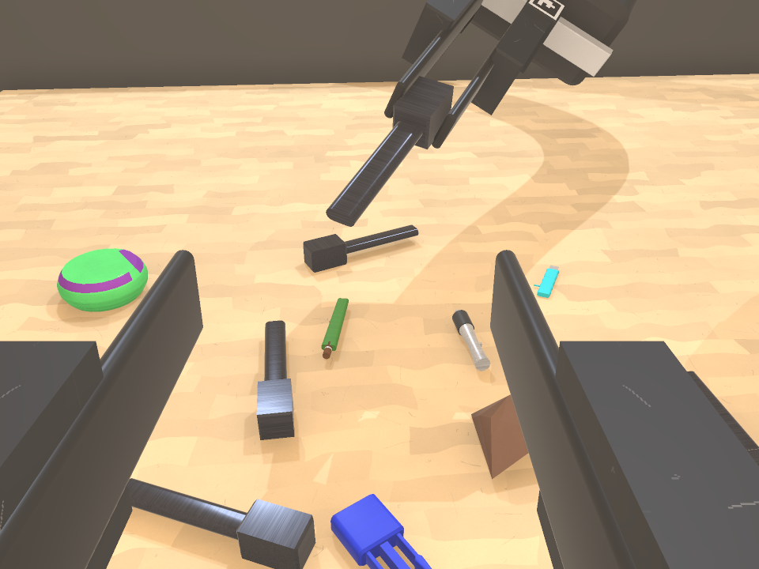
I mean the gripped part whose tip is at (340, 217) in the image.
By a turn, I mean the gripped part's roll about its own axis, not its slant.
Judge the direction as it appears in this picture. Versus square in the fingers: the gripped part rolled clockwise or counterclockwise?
counterclockwise
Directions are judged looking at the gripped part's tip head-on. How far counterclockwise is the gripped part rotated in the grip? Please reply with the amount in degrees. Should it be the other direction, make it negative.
19
